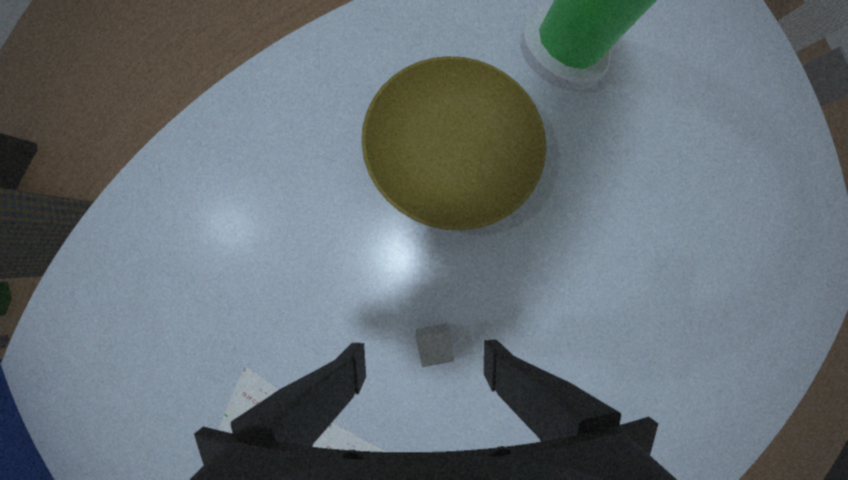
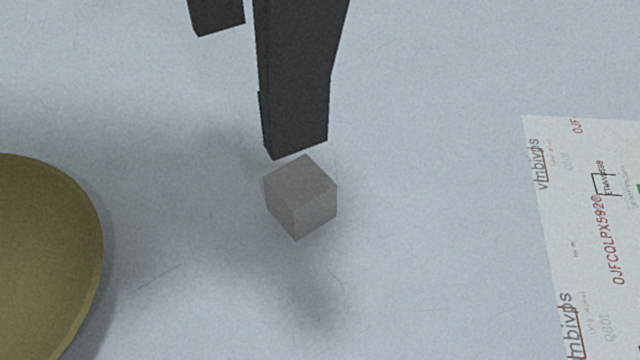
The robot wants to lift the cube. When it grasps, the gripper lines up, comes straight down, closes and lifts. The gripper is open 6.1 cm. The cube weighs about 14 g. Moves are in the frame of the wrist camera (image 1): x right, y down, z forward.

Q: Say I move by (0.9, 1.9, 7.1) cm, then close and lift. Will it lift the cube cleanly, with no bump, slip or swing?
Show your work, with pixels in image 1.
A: Open fingertips: (395, 350) and (478, 348)
Their height above the table: 2.8 cm
Way in: clear.
Between the pads: nothing. They close 0.4 cm short of it.
Answer: No
